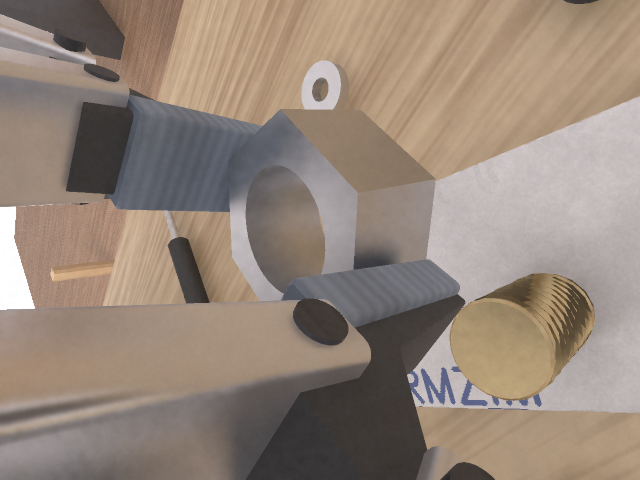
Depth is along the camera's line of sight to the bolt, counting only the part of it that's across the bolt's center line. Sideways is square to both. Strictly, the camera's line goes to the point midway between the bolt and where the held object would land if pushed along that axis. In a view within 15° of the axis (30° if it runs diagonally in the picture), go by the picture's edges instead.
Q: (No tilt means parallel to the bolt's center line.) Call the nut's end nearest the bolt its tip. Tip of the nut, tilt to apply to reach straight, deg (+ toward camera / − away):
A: -7°

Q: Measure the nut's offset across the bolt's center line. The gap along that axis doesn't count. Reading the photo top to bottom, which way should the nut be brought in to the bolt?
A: Toward the bottom

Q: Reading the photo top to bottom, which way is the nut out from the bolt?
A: Toward the top

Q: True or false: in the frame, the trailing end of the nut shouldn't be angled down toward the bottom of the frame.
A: True

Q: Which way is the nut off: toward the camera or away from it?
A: Away from the camera, 7.8 mm.
